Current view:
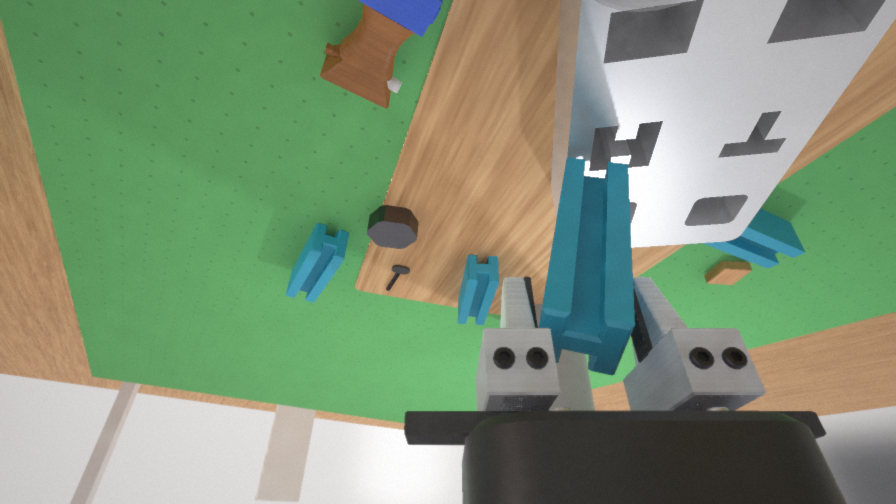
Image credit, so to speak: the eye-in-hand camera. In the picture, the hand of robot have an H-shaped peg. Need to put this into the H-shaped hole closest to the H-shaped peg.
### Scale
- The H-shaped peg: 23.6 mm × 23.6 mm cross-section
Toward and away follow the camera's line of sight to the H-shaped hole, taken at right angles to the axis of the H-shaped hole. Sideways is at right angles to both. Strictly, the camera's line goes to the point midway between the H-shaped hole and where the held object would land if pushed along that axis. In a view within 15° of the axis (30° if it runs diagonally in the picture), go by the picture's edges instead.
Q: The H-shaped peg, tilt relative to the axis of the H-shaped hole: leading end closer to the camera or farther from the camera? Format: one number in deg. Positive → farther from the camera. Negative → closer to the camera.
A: 19
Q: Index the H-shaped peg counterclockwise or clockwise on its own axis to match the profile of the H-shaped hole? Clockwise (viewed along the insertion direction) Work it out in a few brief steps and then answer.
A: Across its leading end, its midline runs from (565, 180) to (618, 187)
Matched to the H-shaped hole, that would run from (565, 182) to (618, 185)
So it's rolled about 5° clockwise
Answer: Counterclockwise
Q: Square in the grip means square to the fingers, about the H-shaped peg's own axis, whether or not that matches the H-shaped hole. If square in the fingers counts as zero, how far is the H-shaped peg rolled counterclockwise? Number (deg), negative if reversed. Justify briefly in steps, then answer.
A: Across its leading end, its midline runs from (565, 180) to (618, 187)
Square in the fingers, that would run from (565, 179) to (618, 188)
So it's rolled about 2° counterclockwise
Answer: 2
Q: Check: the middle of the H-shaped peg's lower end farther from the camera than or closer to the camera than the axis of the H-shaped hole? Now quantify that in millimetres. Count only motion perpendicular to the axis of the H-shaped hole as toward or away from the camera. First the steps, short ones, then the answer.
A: Leading end at (591, 183), H-shaped hole at (623, 148)
Gap along the axis ≈ 8.3 mm
Pushed straight in, it lands at (588, 169)
Its miss has a component of 11.1 px farther from the camera
Scale that way ≈ 1.61 px/mm
Offset = 11.1 / 1.61 = 6.9 mm
Answer: Farther, 6.9 mm
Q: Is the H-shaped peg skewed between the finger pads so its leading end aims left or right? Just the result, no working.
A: Right
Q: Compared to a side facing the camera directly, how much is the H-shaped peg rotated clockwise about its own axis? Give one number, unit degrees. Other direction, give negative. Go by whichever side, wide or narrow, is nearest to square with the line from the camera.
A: 7
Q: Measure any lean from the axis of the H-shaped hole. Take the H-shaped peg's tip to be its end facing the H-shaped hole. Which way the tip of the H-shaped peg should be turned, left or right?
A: It should be turned to the left.
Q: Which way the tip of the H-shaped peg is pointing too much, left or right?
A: It points too much to the right.
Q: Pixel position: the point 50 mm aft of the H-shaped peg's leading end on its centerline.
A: (585, 264)
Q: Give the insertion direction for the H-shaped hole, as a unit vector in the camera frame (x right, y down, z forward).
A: [0.03, -0.84, 0.54]
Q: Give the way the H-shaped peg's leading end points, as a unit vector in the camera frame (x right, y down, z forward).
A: [0.28, -0.65, 0.71]
